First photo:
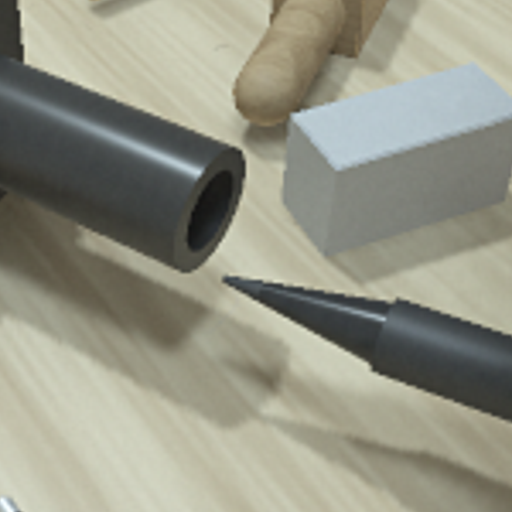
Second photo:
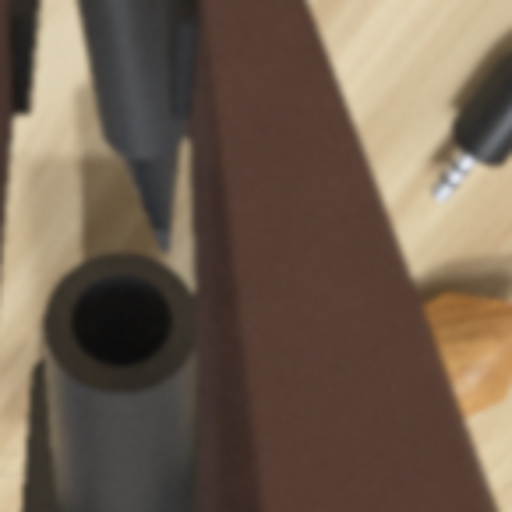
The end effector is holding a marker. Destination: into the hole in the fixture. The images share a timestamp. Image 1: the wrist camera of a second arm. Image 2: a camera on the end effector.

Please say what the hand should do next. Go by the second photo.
Swing the marker's rear end 6.2° to the right, pivoting on its leading end. Move the marker 7 mm to the left and 7 mm nearer to the camera. Then slide it straight in.
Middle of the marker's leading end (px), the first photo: [223, 278]
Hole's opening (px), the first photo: [210, 211]
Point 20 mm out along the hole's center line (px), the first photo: [317, 256]
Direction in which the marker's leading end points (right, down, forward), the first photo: [-0.85, -0.32, 0.42]
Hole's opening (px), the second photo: [121, 319]
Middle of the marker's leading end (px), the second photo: [165, 249]
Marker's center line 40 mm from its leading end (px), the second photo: [135, 58]
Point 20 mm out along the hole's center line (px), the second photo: [119, 231]
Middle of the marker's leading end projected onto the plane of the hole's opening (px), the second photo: [165, 278]
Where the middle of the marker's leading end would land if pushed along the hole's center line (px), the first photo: [188, 262]
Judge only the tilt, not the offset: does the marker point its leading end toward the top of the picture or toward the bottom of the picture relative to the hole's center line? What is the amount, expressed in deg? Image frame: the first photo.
Down, 5.2°
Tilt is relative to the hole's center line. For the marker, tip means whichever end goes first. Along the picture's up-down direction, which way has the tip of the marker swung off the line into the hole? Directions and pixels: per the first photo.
Downward
